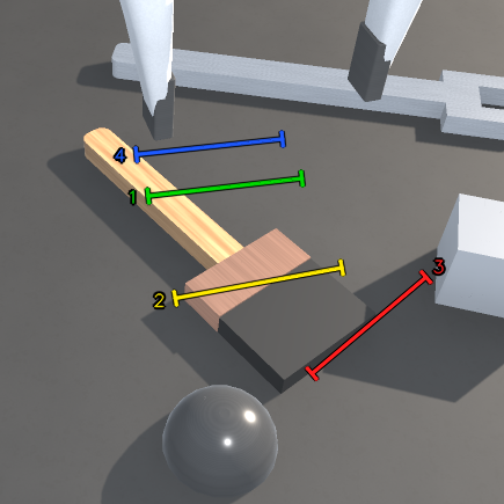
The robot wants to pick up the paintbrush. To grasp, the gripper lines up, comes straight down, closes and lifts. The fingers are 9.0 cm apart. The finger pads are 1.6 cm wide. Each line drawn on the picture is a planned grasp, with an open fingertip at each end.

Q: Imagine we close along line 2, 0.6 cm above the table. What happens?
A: It's held firmly, and lifts cleanly.
